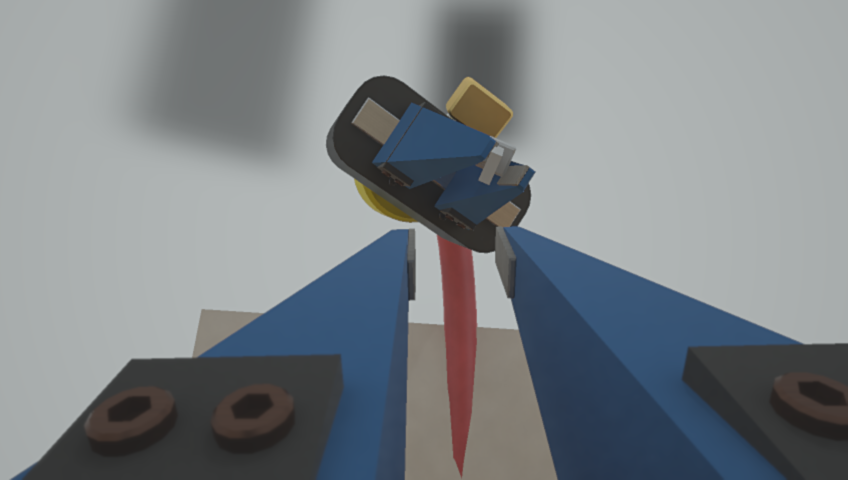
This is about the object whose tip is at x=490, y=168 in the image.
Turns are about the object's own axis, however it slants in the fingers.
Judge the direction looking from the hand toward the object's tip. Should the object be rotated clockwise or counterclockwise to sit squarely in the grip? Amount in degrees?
14° counterclockwise

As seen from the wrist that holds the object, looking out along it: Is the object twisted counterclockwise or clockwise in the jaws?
Clockwise
